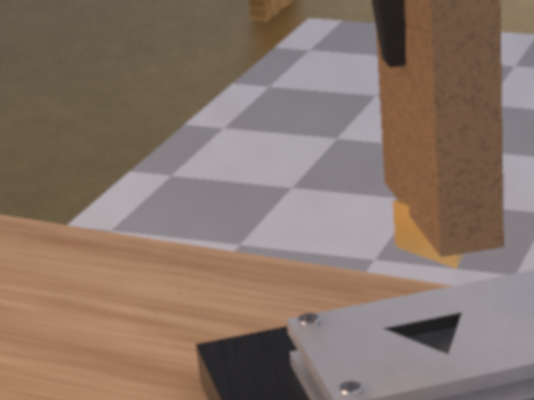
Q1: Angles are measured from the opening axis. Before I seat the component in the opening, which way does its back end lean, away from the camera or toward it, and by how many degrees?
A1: Away from the camera, by 2 degrees.
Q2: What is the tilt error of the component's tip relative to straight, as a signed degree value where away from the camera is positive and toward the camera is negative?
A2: -2°
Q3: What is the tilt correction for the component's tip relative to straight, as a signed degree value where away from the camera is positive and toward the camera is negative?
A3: +2°
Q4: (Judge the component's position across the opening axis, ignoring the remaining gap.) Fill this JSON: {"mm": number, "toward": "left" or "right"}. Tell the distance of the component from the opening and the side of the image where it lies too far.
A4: {"mm": 4.3, "toward": "right"}
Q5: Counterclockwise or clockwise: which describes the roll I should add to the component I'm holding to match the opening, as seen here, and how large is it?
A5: Counterclockwise, 3°.
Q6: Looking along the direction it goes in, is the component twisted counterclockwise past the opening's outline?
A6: No.
